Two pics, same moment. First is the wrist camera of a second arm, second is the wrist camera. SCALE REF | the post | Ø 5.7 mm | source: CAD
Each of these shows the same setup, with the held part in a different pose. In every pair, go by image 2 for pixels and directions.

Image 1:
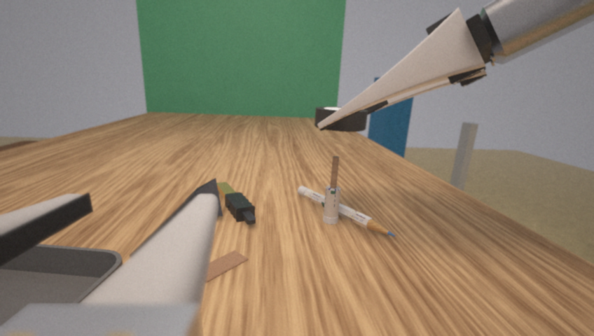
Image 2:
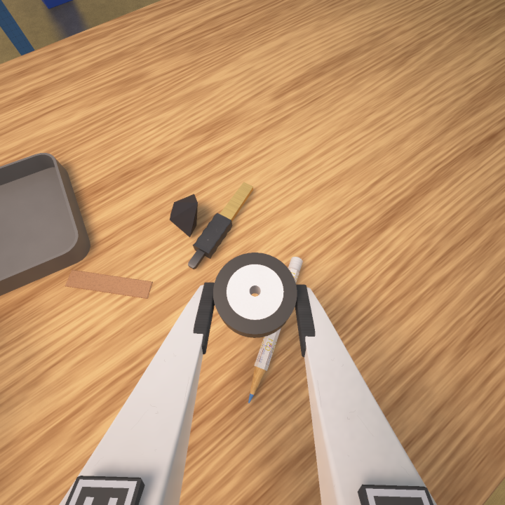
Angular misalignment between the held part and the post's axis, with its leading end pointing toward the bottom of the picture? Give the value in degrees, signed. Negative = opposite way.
0
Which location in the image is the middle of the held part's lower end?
[254, 298]

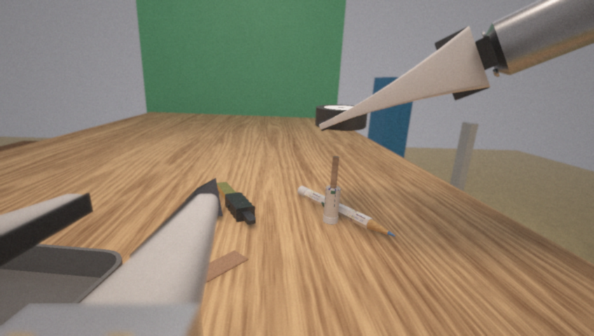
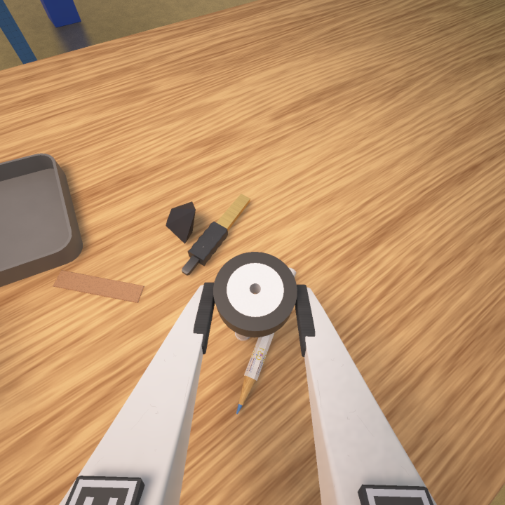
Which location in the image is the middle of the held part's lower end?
[254, 298]

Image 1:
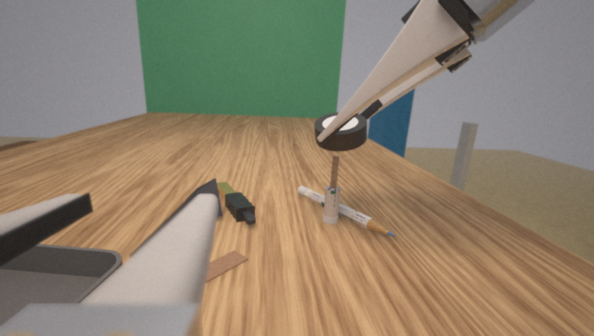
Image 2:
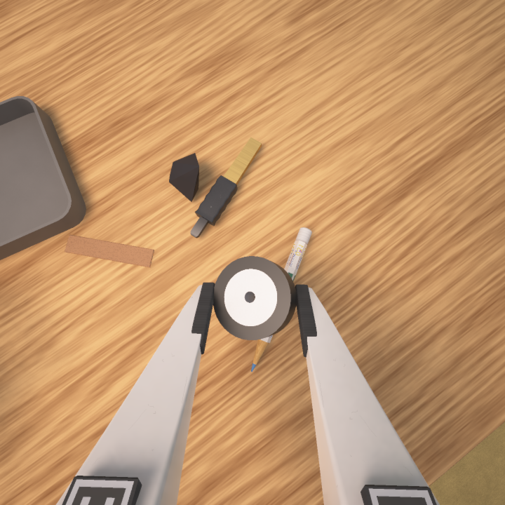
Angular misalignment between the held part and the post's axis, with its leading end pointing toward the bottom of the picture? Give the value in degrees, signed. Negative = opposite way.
1
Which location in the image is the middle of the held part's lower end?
[259, 297]
